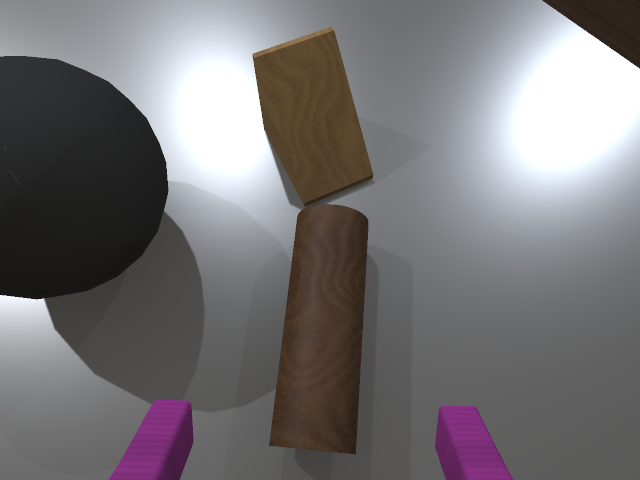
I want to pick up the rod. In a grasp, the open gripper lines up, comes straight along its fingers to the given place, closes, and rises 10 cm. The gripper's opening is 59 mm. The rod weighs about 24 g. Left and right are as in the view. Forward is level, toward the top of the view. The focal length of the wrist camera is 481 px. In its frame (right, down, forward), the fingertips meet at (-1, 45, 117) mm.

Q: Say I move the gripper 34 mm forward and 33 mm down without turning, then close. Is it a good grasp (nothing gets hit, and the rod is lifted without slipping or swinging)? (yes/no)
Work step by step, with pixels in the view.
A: Open fingertips: (226, 318) and (403, 322)
Their height above the table: 12 mm
Way in: clear.
The fingers overlap it by 23 mm from their tips.
Width at the pads: 26 mm
Once gripped, the pads press on it about 5° from head-on.
Weight: about 24 g
Center of mass: (323, 324)
The pads can hold that.
Answer: yes
